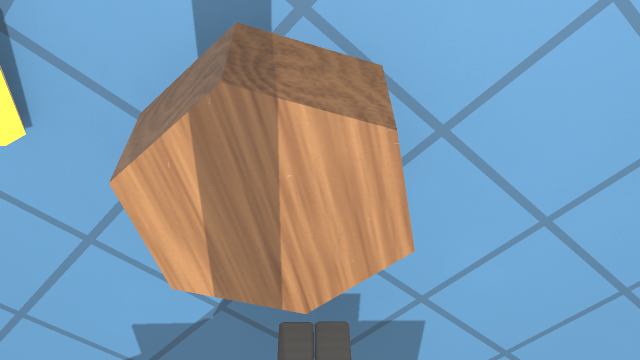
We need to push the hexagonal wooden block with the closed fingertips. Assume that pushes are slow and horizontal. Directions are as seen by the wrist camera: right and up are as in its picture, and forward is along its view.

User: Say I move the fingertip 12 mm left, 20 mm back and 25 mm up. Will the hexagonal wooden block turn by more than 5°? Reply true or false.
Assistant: true

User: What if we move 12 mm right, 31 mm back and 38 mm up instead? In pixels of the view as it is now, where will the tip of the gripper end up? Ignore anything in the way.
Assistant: [369, 212]
